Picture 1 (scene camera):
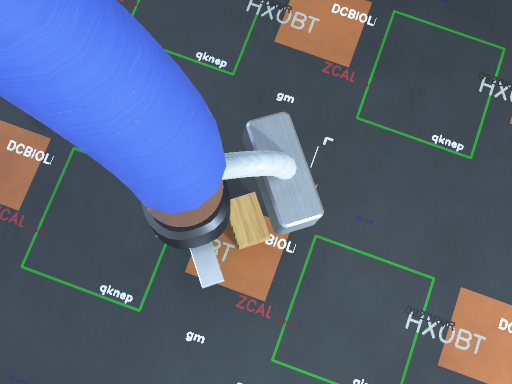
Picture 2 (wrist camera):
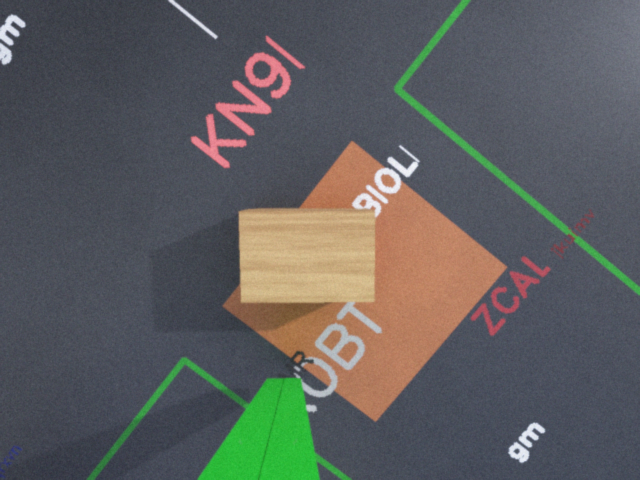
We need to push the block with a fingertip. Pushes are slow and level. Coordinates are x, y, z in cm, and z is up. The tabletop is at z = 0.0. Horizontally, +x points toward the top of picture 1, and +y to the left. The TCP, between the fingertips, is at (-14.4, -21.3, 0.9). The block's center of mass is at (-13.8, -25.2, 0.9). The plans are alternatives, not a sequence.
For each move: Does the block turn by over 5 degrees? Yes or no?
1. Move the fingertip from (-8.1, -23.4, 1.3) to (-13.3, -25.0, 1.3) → No
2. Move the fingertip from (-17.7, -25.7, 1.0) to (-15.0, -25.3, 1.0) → No
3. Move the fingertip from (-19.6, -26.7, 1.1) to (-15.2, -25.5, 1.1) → No
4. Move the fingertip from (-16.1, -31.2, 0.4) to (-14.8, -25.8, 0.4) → Yes
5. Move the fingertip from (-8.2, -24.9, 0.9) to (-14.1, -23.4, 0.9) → Yes
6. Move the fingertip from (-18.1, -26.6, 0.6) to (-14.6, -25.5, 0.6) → No
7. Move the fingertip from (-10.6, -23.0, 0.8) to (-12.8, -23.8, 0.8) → Yes
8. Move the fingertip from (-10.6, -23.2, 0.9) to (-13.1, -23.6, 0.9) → Yes
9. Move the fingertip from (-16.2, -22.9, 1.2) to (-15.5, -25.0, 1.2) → Yes
